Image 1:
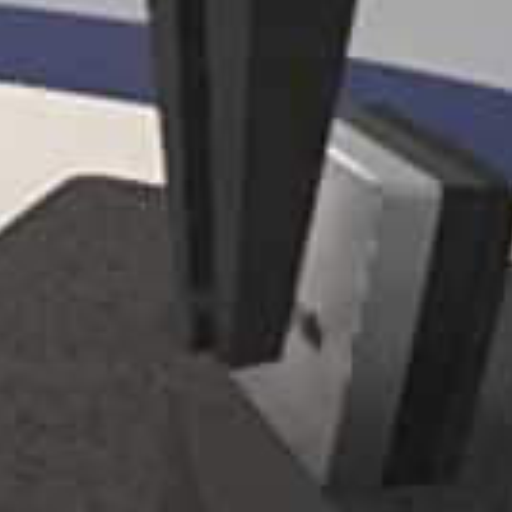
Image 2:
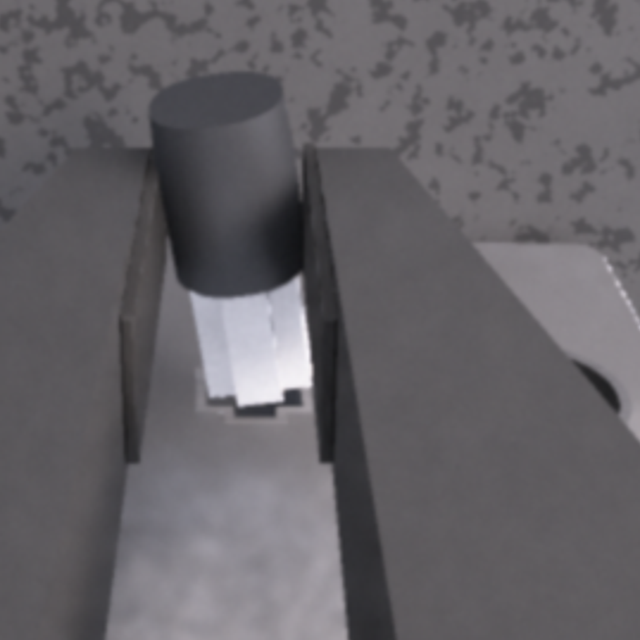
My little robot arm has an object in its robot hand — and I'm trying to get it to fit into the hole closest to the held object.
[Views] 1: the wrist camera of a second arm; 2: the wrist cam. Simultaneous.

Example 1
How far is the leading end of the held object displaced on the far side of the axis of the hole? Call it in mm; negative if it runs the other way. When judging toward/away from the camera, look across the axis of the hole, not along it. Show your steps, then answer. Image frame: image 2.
Image 2: tip at [260, 375], hole at [253, 390]
Image 1: tip at [291, 307], hole at [312, 332]
Let g be the gap along the axis, d the offset away from image 2's camera, and s the offset to the right in image 2
s ≈ 0.7 mm
In image 2 it looks 1.7 mm out along the axis: 0.81 g + 0.58 d = 1.7
In image 1 it looks -6.8 mm across the axis (down is positive): 0.84 d - 0.54 s = -6.8
Solving: g = 7.6 mm, d = -7.6 mm
So: -7.6
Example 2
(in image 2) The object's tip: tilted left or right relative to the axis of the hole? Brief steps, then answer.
Tip at [260, 375]
30 mm back along its center line: [222, 143]
If it were straight, that would be at [276, 141]
The difference has a component of 53.2 px left
At about 9.51 px/mm, that's 53.2 / 9.51 = 5.6 mm
Its back end leans asin(5.6 / 30) = 11° that way, so its tip points right
So: right
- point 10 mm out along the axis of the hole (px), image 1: [279, 333]
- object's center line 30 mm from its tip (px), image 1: [195, 322]
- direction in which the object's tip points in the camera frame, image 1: [0.90, -0.19, 0.40]
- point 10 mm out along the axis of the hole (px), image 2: [257, 321]
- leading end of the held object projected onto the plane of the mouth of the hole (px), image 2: [256, 428]
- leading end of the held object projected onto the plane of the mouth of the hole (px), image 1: [316, 306]
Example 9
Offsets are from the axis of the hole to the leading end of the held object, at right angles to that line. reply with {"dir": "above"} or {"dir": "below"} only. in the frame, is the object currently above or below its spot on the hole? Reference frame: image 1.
{"dir": "above"}
